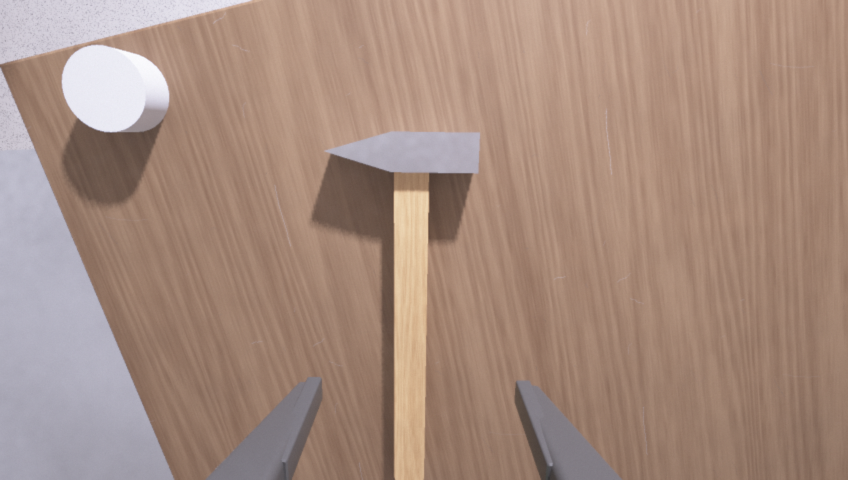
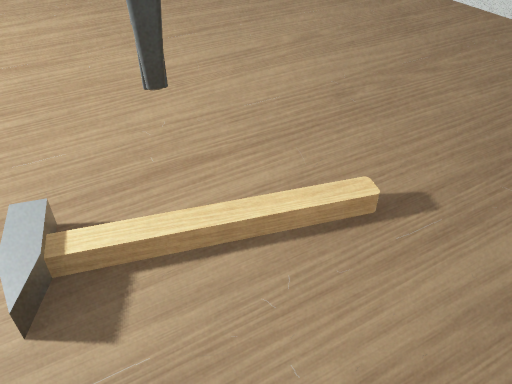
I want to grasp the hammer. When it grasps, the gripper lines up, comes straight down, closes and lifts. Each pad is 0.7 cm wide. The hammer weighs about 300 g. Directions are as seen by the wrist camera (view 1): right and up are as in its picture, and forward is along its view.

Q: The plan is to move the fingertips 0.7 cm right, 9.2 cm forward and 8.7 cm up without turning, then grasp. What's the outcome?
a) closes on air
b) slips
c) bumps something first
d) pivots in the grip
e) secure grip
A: e
